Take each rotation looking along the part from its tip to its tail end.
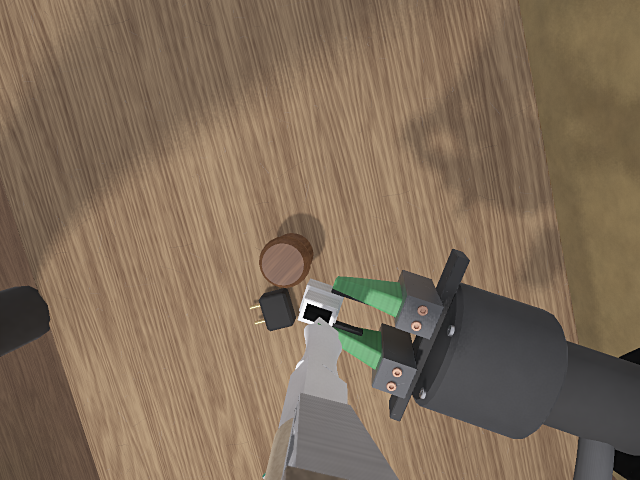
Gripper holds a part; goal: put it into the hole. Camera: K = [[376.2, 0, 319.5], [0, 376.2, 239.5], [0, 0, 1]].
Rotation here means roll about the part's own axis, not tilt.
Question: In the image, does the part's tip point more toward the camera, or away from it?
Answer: Away
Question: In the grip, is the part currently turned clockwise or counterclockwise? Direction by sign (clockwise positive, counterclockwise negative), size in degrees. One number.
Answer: -23
